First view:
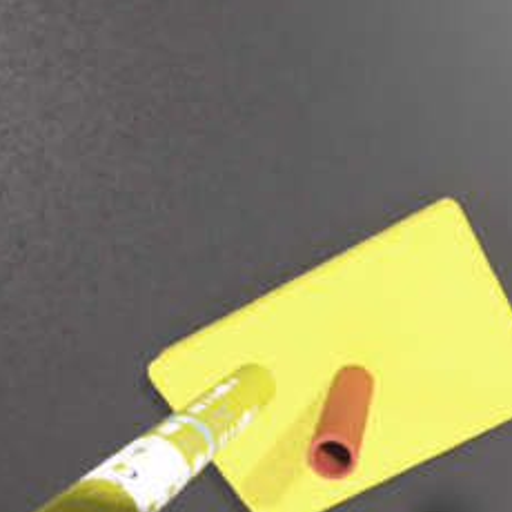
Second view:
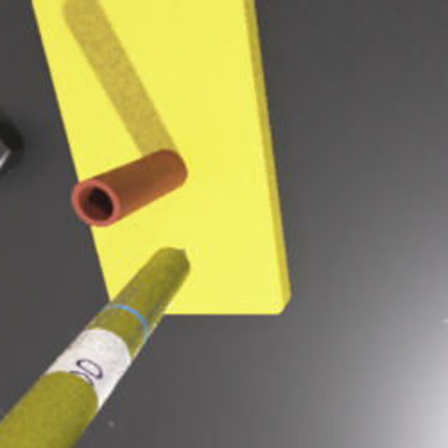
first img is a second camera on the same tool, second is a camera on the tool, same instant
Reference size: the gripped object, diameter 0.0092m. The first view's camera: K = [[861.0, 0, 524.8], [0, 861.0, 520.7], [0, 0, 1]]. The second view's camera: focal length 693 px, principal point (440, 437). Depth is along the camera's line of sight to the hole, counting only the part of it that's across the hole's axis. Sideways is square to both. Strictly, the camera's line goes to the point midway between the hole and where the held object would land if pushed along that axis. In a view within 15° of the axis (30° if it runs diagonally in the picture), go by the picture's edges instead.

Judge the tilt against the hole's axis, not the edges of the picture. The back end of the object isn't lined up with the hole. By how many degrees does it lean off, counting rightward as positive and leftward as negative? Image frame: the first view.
-6°
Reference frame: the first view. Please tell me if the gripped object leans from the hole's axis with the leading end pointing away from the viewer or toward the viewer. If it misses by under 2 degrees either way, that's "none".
Away
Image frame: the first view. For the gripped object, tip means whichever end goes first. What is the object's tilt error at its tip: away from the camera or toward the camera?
The tip is off by 5° away from the camera.
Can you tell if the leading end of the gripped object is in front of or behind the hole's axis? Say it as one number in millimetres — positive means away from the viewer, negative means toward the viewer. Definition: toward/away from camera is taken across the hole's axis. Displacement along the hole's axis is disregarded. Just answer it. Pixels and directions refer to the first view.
-24
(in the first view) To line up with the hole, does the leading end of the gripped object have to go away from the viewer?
Yes
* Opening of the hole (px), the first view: (332, 458)
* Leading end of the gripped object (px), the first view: (272, 370)
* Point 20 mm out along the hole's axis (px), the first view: (322, 494)
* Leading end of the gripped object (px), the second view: (183, 249)
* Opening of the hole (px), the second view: (96, 203)
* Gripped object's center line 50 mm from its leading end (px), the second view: (128, 320)
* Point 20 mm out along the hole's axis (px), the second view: (59, 221)
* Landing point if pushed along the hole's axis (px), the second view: (209, 229)
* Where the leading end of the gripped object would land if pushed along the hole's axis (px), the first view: (288, 341)
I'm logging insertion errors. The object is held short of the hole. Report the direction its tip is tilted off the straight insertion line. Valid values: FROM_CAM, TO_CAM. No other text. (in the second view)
FROM_CAM
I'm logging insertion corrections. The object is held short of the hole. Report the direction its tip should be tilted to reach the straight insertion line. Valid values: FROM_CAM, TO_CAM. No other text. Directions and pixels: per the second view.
TO_CAM
